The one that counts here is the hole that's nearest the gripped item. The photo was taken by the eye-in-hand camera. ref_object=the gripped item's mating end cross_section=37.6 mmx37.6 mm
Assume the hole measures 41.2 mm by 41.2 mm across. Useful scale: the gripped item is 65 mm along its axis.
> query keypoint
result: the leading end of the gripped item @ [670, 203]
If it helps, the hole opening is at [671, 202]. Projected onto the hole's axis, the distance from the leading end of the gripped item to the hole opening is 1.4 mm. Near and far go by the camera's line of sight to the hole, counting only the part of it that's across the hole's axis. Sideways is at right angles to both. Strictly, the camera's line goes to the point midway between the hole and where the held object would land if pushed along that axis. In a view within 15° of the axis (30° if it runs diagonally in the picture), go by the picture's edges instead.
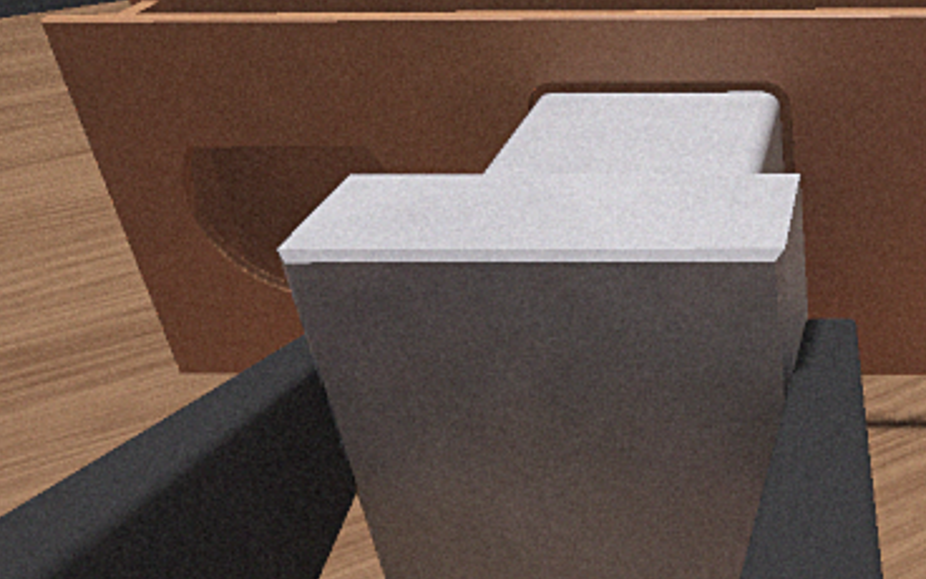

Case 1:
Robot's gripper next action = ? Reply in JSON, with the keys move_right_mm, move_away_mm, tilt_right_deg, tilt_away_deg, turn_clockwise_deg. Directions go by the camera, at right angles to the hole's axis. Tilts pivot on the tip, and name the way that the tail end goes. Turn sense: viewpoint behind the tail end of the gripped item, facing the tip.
{"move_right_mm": 0.1, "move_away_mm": 0.6, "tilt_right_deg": 0, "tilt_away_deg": 0, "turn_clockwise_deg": 0}

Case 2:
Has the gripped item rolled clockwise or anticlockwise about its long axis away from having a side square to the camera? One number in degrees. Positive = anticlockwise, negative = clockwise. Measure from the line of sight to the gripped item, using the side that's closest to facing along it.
25.6

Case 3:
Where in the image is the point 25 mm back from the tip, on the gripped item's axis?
[638, 280]

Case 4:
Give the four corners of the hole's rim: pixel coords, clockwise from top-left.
[523, 82], [789, 81], [803, 310], [565, 310]

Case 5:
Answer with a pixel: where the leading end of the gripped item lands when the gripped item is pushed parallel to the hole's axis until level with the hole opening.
[671, 199]
